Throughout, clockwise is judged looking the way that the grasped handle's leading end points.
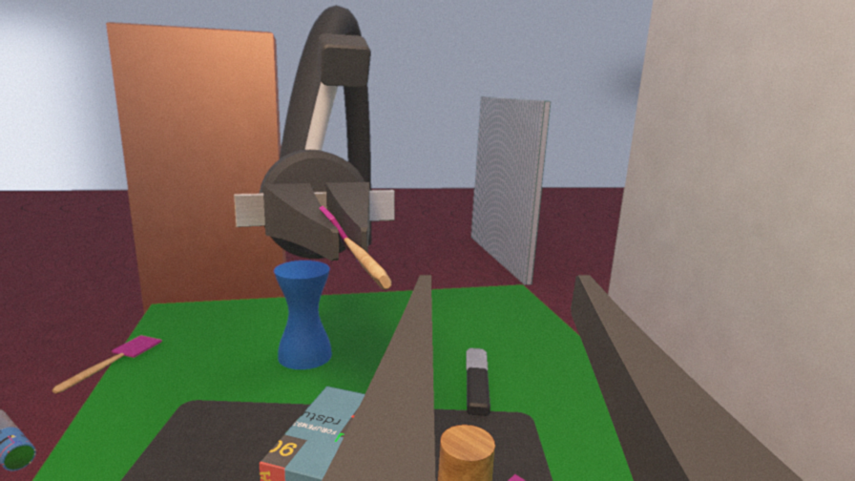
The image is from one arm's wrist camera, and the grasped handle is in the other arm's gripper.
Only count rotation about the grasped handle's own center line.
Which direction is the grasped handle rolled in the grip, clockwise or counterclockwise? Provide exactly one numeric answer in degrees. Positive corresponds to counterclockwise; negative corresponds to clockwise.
-31
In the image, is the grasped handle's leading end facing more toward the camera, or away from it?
Toward
